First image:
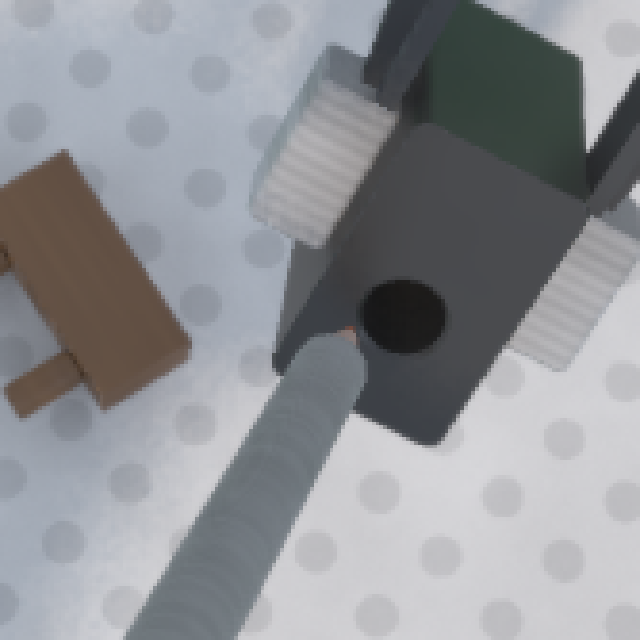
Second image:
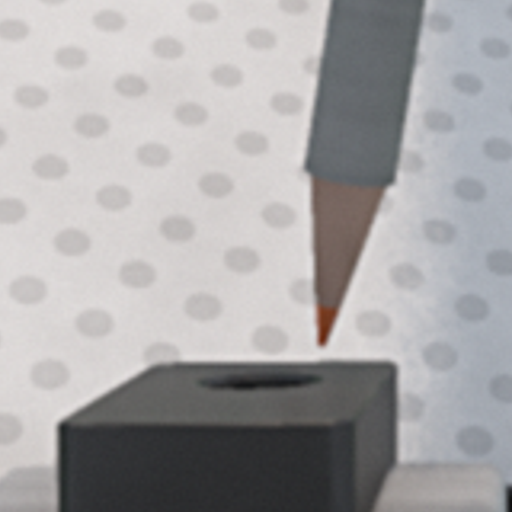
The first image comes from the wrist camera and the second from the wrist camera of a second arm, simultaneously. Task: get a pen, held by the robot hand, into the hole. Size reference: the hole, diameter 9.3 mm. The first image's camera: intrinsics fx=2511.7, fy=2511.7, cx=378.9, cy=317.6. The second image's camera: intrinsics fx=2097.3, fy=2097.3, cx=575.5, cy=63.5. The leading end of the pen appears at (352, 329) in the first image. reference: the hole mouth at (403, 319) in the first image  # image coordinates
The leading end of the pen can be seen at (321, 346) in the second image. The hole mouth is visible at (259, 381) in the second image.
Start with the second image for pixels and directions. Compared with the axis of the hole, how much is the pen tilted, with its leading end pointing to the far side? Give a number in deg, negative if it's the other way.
10
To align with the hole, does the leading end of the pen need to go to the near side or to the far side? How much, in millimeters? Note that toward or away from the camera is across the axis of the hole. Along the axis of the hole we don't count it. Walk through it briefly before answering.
The second image: leading end at (321, 346), hole at (259, 381)
The first image: leading end at (352, 329), hole at (403, 319)
Let g be the gap along the axis, d the offset away from the second image's camera, and s the offset to the right in the second image
s ≈ 5.1 mm
In the second image it looks 2.7 mm out along the axis: 0.99 g + 0.13 d = 2.7
In the first image it looks 1.6 mm out along the axis: 0.48 g + 0.84 d - 0.24 s = 1.6
Solving: g = 2.5 mm, d = 1.9 mm
Final answer: Near side, 1.9 mm
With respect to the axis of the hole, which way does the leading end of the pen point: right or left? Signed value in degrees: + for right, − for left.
-9
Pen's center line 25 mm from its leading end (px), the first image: (313, 400)
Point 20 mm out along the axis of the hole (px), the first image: (394, 413)
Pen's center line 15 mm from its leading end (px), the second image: (350, 170)
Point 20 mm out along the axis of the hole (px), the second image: (257, 136)
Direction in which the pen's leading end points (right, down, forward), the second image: [-0.17, 0.98, 0.13]
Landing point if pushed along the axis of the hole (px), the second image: (321, 376)
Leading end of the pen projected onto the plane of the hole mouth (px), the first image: (353, 318)
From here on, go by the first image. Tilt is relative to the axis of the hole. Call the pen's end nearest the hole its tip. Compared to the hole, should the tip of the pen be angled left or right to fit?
Left.
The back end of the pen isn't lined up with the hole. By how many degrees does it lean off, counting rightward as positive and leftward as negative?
-7°
